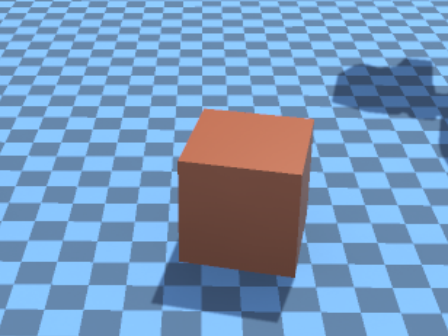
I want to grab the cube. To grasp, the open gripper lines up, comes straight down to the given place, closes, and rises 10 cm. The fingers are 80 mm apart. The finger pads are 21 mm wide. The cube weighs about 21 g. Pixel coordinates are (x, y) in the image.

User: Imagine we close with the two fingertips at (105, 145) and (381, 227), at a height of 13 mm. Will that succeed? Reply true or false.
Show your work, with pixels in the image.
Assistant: Way in: clear.
The fingers overlap it by 15 mm from their tips.
Width at the pads: 32 mm
Once gripped, the pads press on it head-on.
Weight: about 21 g
Center of mass: (247, 189), 3 mm horizontally from the middle of where it's gripped
The pads can hold that.
Answer: true
